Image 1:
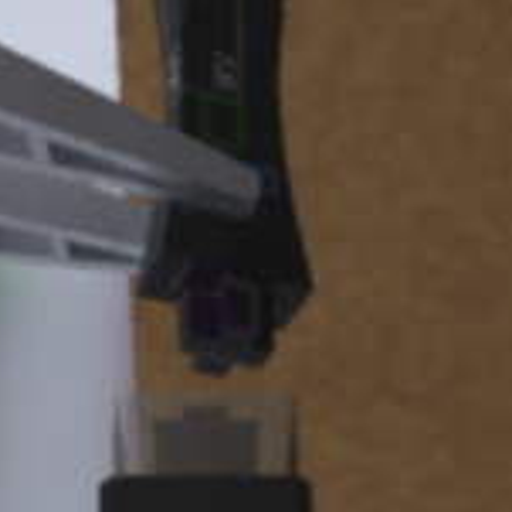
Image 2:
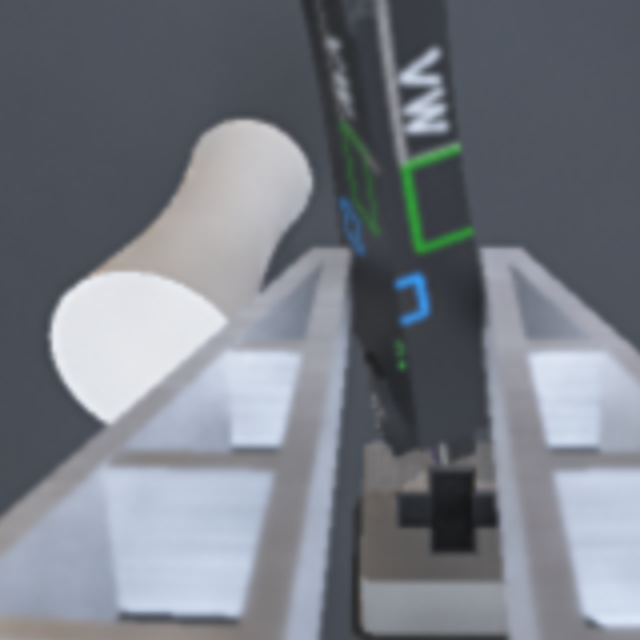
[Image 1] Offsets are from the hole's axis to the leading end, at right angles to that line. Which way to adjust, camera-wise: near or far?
Near.
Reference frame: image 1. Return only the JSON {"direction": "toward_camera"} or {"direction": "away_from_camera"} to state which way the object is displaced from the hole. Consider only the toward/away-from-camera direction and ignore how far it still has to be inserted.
{"direction": "away_from_camera"}
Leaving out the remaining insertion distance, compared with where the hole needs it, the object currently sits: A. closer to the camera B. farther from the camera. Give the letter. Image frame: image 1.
B
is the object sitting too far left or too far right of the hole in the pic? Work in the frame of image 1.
too far right
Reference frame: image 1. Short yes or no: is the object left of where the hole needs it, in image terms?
No
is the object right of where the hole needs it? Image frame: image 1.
yes
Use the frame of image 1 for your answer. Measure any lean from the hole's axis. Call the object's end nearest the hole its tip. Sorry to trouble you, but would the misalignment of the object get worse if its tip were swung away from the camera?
No
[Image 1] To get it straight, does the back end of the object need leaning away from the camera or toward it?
Toward the camera
